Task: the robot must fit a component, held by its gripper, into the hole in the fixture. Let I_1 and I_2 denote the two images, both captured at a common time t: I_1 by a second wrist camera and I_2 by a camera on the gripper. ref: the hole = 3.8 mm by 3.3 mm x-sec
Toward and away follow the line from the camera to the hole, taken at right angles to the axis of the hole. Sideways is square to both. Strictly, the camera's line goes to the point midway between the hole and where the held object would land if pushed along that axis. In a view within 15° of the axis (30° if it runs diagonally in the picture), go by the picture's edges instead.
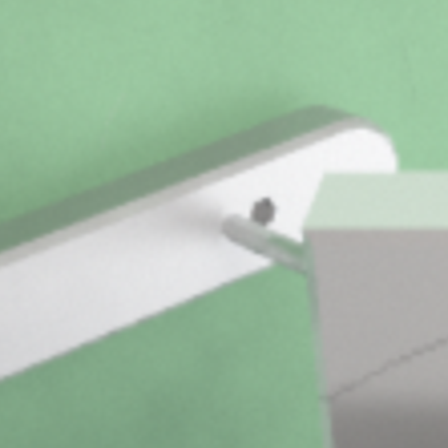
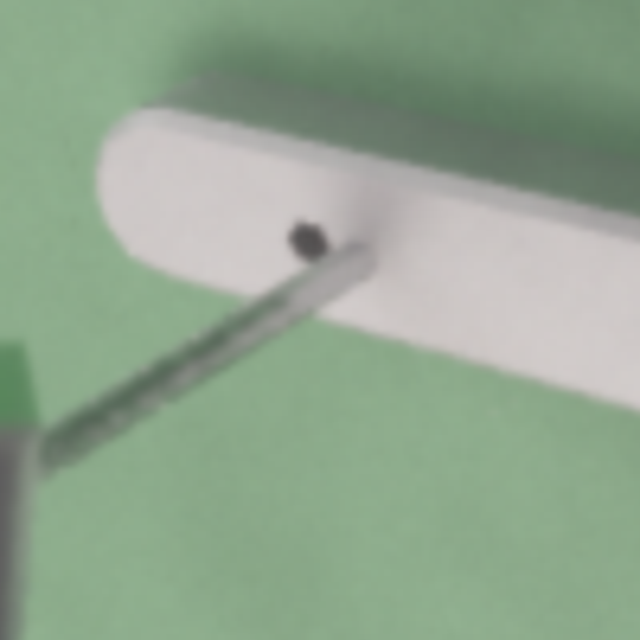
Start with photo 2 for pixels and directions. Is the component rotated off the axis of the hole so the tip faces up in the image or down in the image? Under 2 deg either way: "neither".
neither

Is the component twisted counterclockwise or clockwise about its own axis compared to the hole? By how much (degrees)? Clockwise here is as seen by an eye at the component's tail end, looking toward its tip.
Unclear from this view: probably between 16 deg clockwise and 18 deg counterclockwise. A closer look or another angle would help.

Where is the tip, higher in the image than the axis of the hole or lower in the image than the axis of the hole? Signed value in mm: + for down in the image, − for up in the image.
+3.0

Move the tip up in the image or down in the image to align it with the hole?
up

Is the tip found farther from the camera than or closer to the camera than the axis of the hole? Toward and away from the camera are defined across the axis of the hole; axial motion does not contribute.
closer

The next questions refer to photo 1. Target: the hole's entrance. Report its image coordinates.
(263, 212)

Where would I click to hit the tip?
(231, 226)

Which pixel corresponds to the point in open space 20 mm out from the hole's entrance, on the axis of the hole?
(357, 256)

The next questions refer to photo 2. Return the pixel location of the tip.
(361, 258)

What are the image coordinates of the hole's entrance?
(308, 243)

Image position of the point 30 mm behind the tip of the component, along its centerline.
(93, 424)

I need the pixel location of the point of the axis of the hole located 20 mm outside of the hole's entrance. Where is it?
(140, 349)

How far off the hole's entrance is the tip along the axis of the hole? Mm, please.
0.2 mm

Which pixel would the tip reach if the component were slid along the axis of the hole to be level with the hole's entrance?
(362, 257)

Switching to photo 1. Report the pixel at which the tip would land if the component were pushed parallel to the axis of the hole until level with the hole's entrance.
(230, 226)

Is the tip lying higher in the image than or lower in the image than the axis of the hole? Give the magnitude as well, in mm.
lower, 3.0 mm

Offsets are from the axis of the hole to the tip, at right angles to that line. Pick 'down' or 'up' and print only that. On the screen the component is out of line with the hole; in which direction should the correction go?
up
